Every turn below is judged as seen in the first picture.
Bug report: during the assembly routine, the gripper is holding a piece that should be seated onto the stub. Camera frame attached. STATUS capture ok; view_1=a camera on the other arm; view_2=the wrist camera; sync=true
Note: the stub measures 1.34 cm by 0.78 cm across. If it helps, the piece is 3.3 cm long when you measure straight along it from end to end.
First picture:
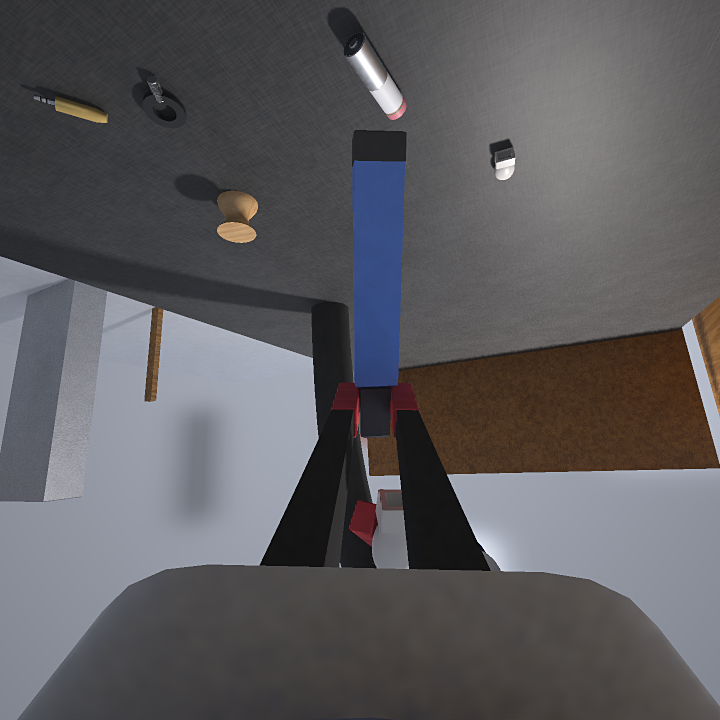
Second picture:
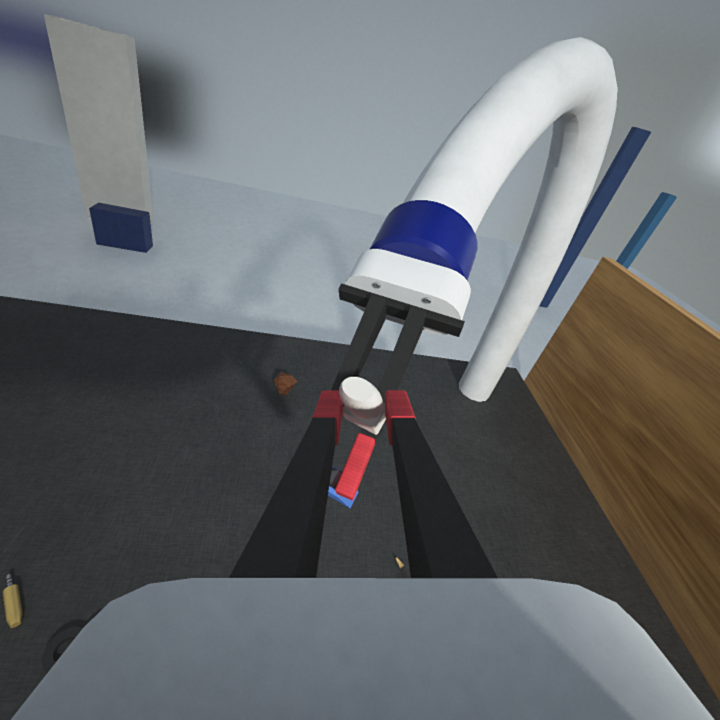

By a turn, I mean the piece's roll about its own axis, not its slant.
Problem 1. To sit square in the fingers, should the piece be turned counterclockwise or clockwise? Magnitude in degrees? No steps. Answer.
clockwise, 30 deg
